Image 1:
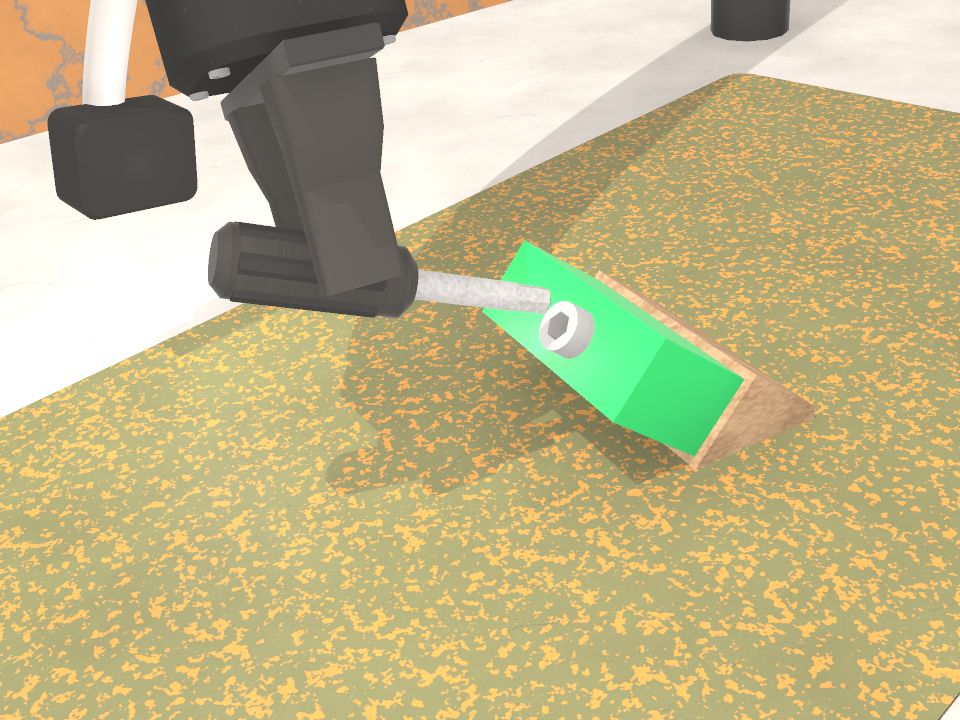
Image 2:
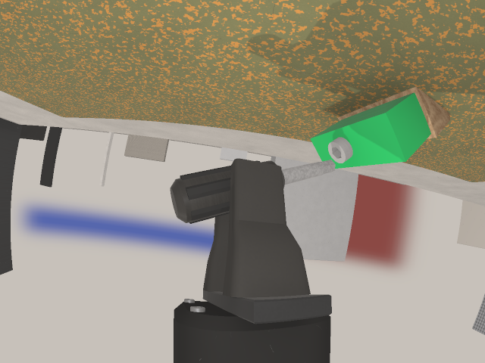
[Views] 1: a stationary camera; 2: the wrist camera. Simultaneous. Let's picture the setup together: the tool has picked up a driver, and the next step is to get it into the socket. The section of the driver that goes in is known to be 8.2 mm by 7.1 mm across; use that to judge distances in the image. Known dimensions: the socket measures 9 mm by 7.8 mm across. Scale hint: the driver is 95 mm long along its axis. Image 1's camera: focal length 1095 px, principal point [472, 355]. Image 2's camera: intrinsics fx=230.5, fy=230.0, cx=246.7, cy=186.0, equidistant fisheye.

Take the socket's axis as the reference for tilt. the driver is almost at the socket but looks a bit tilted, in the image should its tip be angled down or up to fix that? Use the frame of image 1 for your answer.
its tip should be angled down.

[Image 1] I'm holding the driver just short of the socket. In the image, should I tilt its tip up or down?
Down

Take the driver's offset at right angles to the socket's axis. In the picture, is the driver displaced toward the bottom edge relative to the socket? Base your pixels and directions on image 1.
No

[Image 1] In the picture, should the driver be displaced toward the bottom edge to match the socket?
Yes

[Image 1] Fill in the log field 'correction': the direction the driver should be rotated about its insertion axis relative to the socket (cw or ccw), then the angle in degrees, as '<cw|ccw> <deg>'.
cw 8

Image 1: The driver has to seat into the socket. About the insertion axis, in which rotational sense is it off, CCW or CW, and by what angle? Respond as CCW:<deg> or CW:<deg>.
CCW:8

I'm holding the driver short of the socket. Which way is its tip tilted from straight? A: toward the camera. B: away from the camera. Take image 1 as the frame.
A

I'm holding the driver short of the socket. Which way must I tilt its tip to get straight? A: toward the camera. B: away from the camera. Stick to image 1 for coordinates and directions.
B

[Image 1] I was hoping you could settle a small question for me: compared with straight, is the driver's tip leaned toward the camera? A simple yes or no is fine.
Yes
